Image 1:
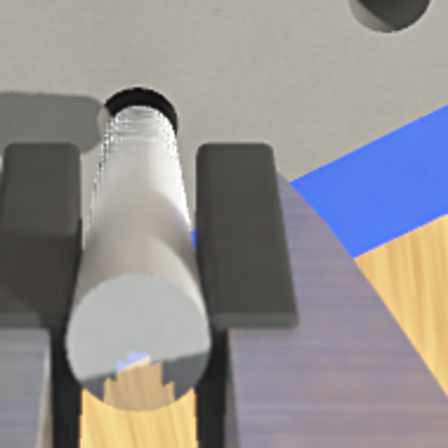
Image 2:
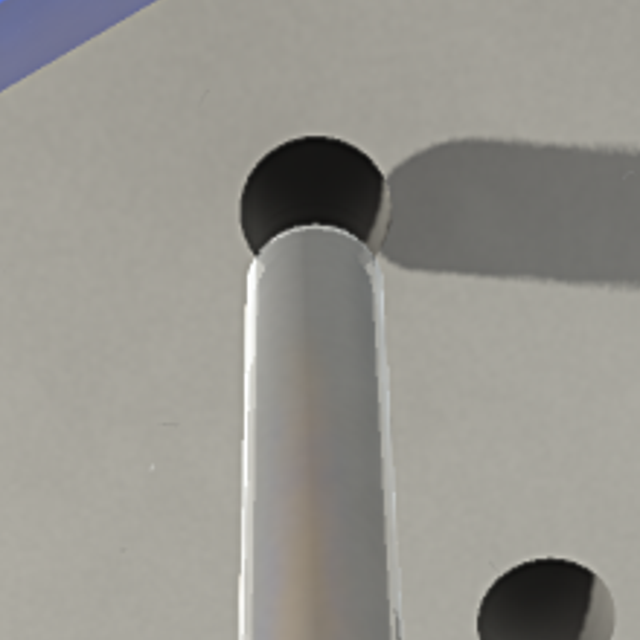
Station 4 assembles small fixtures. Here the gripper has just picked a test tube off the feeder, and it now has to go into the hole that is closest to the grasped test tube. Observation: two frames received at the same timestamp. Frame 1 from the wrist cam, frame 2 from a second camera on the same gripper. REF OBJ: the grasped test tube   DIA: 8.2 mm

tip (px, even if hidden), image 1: (139, 140)
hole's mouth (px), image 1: (137, 124)
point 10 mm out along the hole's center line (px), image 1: (137, 163)
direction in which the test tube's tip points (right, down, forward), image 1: [0.00, -0.19, 0.98]
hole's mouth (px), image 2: (315, 212)
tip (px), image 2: (314, 275)
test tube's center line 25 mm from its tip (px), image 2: (320, 562)
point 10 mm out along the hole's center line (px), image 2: (318, 254)
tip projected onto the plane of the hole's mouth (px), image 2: (312, 240)
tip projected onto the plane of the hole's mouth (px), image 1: (139, 110)
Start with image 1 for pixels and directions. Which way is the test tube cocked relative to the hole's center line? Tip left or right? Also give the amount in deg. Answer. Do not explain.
0°
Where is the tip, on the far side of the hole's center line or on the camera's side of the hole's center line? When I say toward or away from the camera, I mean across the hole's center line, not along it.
camera's side
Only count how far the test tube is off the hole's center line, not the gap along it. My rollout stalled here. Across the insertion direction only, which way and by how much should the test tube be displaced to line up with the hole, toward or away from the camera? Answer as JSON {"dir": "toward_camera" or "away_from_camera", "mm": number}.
{"dir": "away_from_camera", "mm": 1.9}
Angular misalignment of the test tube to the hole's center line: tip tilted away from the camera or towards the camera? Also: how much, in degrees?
away, 20°
